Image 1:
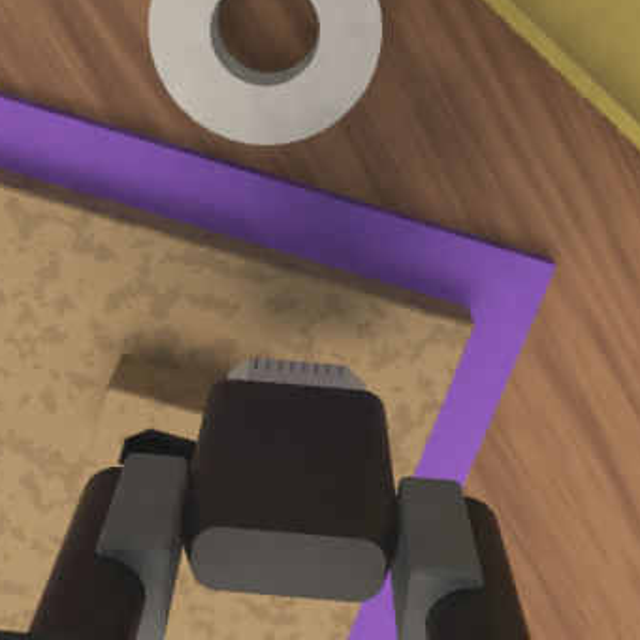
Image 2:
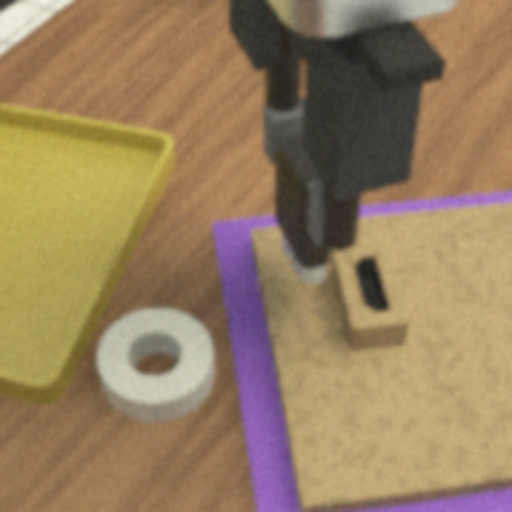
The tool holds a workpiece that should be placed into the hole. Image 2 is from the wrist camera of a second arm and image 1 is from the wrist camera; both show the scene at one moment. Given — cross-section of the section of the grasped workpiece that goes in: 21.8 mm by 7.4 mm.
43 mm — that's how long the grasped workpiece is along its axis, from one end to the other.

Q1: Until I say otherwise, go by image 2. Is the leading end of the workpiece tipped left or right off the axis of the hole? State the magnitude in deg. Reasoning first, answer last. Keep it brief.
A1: Leading end at [300, 258]
30 mm back along its center line: [304, 192]
If it were straight, that would be at [304, 192]
The difference has a component of 0.0 px left
At about 3.37 px/mm, that's 0.0 / 3.37 = 0.0 mm
Its back end leans asin(0.0 / 30) = 0° that way
So: 0 degrees
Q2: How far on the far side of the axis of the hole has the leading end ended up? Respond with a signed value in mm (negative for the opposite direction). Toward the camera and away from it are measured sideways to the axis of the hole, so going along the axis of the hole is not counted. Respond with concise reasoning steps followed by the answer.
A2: Image 2: leading end at [300, 258], hole at [370, 283]
Image 1: leading end at [296, 381], hole at [189, 461]
Let g be the gap along the axis, d the offset away from image 2's camera, and s the offset to the right in image 2
s ≈ -22.8 mm
In image 2 it looks 4.7 mm out along the axis: 0.64 g + 0.77 d + 0.04 s = 4.7
In image 1 it looks 13.8 mm across the axis (right is positive): 0.94 d - 0.33 s = 13.8
Solving: g = 0.7 mm, d = 6.7 mm
So: 6.7
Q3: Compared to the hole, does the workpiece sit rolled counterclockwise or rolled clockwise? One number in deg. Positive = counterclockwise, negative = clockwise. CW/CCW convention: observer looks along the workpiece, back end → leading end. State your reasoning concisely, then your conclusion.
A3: Across its leading end, its midline runs from [290, 262] to [311, 255]
Matched to the hole, that would run from [289, 260] to [312, 257]
So it's rolled about 13° counterclockwise
So: 13
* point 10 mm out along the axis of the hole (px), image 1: [181, 498]
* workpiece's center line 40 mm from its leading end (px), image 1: [288, 546]
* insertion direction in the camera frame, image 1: [0.03, -0.30, 0.95]
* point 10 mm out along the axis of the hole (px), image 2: [373, 263]
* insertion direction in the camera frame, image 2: [0.08, 0.61, 0.79]
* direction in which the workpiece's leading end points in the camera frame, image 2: [0.08, 0.61, 0.79]
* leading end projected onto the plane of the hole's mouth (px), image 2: [300, 261]
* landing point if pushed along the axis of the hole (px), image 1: [296, 377]
